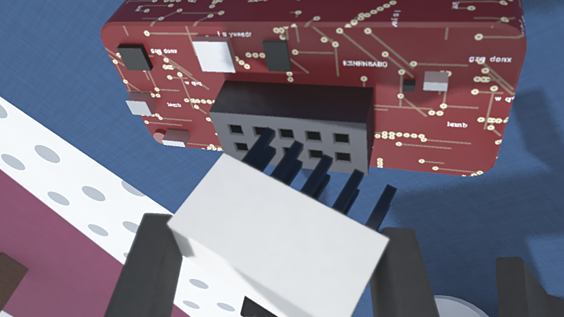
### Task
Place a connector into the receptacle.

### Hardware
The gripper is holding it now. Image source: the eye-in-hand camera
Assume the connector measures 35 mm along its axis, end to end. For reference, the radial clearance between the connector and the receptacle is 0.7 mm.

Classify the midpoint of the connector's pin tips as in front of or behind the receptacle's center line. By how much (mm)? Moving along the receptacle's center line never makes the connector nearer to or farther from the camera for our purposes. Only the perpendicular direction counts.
In front, 15.4 mm

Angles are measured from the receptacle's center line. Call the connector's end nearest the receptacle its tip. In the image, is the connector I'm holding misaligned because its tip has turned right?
Yes

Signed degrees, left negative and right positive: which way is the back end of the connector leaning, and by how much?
-15°

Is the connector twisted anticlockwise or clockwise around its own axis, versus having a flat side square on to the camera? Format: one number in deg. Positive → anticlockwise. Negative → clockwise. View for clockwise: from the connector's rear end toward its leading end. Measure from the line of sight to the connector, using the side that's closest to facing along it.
13

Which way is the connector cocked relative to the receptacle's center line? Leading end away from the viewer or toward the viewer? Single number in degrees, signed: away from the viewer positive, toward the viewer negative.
-7

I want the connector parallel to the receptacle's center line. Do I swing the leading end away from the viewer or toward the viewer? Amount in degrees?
Away, 7°

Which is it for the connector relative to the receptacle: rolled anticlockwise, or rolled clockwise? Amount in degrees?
Clockwise, 11°

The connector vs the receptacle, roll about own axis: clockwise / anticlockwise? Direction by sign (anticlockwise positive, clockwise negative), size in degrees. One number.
-11

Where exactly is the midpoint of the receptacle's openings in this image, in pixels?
(288, 143)

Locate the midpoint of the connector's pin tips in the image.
(327, 167)

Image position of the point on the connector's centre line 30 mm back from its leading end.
(262, 268)

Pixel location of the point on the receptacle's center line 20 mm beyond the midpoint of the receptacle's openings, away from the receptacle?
(269, 198)

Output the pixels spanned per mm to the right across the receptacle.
3.4

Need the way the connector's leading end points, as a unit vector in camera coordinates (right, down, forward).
[0.54, -0.70, 0.47]

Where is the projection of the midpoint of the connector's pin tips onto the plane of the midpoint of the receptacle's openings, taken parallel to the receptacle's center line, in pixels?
(339, 121)

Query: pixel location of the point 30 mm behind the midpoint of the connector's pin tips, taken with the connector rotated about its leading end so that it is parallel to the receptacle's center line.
(298, 278)
